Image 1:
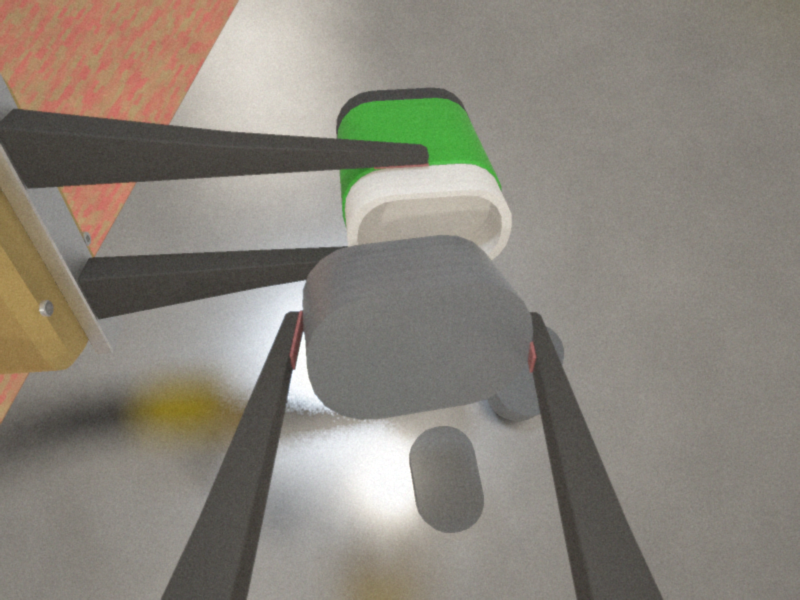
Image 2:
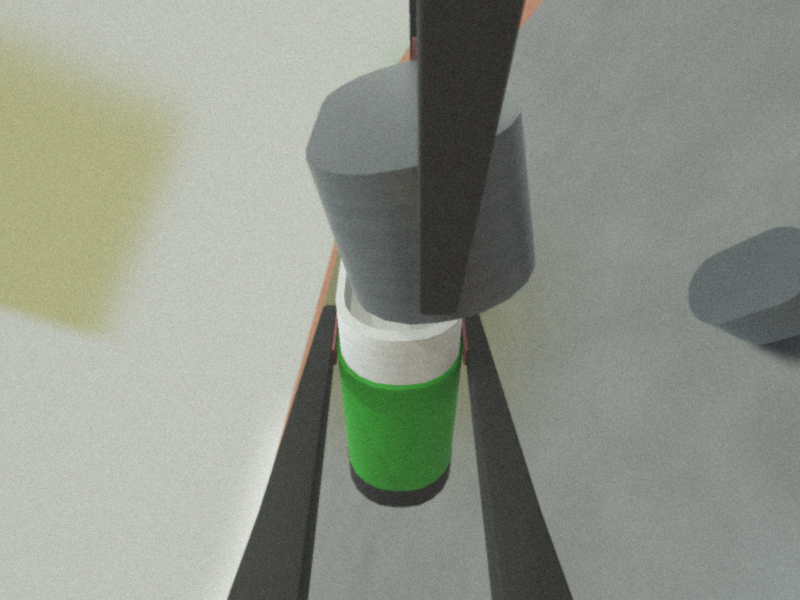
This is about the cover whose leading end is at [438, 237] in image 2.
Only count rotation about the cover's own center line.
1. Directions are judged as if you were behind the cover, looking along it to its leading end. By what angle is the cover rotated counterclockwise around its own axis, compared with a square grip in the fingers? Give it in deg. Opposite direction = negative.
2.3

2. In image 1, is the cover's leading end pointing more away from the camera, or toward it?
Away

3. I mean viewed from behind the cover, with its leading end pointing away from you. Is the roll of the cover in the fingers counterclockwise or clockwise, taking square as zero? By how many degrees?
2.3 degrees counterclockwise

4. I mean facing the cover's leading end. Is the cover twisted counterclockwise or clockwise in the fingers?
Clockwise
